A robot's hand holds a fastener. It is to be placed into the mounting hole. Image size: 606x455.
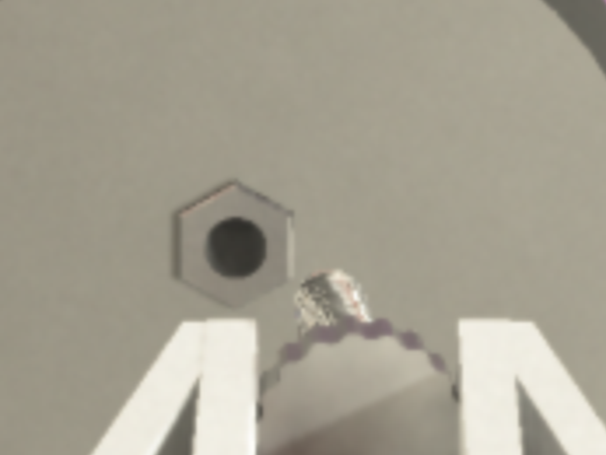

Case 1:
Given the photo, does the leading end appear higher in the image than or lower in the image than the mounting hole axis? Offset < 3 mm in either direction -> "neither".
Higher
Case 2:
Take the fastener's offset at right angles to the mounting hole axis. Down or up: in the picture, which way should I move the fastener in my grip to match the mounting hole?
down
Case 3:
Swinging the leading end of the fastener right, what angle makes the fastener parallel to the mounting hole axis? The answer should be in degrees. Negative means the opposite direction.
2
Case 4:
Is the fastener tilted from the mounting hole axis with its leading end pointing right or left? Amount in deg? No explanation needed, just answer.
2 deg left
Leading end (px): (329, 302)
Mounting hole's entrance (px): (235, 248)
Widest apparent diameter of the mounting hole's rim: 63 px
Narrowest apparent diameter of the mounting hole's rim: 61 px
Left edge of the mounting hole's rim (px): (204, 248)
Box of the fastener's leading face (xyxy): [295, 268, 364, 335]
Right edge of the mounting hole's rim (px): (267, 247)
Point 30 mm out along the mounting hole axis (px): (225, 340)
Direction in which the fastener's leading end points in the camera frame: [-0.08, -0.08, 0.99]
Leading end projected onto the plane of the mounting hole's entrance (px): (320, 180)
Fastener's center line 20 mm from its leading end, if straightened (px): (336, 387)
